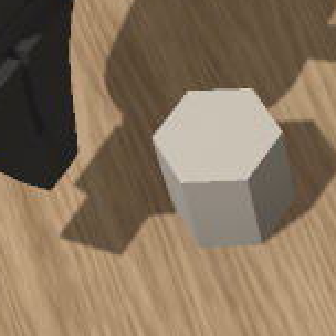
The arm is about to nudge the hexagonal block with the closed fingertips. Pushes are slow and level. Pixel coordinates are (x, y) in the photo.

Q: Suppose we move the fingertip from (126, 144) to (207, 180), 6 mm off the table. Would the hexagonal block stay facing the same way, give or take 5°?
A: Yes.
